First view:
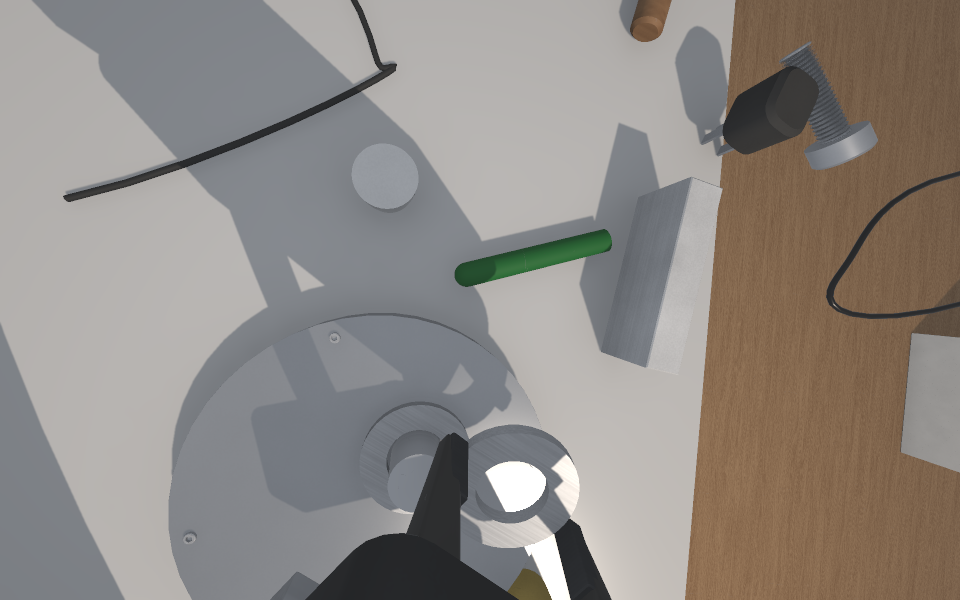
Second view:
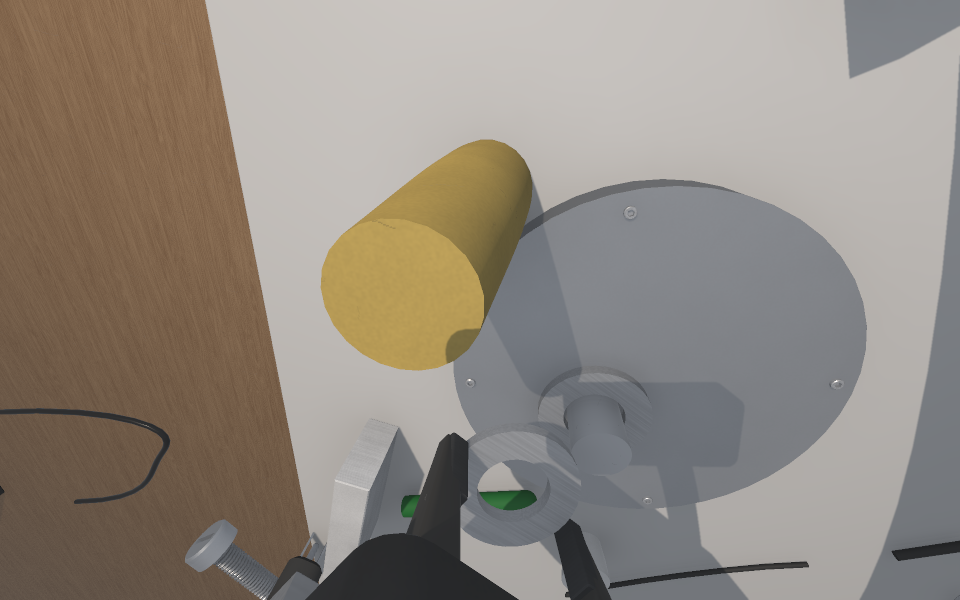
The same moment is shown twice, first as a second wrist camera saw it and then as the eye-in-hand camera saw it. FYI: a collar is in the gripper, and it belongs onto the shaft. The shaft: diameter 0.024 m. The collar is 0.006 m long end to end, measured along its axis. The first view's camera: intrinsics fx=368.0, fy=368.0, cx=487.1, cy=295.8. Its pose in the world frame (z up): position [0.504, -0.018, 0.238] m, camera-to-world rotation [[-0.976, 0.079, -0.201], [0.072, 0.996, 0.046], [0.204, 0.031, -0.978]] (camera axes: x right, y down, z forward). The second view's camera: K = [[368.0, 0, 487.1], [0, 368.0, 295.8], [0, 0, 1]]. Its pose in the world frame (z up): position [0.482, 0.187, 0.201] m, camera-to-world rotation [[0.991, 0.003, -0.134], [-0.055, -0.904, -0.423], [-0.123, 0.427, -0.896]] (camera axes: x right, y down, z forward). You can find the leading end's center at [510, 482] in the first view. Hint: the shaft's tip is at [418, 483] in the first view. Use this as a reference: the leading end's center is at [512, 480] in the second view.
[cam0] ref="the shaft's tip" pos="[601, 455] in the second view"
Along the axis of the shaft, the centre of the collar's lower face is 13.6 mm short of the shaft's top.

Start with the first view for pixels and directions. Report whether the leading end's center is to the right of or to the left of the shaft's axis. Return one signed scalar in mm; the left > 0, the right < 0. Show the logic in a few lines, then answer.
Leading end at [510, 482], shaft at [418, 483]
Gap along the axis ≈ 13.6 mm
Pushed straight on, it lands at [502, 465]
Its miss has a component of 86.2 px to the right
Scale that way ≈ 2.46 px/mm
Offset = 86.2 / 2.46 = 35.0 mm
Final answer: -35.0
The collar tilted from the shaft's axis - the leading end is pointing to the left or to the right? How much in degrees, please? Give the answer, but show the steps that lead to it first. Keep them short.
Leading end at [510, 482]
10 mm back along its center line: [513, 502]
If it were straight, that would be at [518, 496]
The difference has a component of 5.6 px to the left
At about 2.77 px/mm, that's 5.6 / 2.77 = 2.0 mm
Its tail end leans asin(2.0 / 10) = 12° that way, so its leading end points to the right
Final answer: right, 12°
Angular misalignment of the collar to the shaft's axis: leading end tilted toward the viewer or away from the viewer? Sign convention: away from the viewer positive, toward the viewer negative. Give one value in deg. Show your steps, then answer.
If it were straight, the collar would be seen about 32° from end-on
It's seen about 41° from end-on
Its tail end leans 41 - 32 = 9° away from the viewer, so its leading end points toward the viewer
Final answer: -9
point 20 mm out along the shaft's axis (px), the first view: [419, 513]
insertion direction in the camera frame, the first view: [-0.20, -0.03, 0.98]
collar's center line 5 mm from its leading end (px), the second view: [513, 490]
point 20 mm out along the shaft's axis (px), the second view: [609, 500]
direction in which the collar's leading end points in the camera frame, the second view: [-0.04, -0.24, 0.97]
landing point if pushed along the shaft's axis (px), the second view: [514, 452]
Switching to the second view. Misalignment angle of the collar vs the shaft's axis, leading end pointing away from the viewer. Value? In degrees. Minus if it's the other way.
11
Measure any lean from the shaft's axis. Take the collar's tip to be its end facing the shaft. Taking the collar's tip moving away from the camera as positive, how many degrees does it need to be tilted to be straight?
-11°
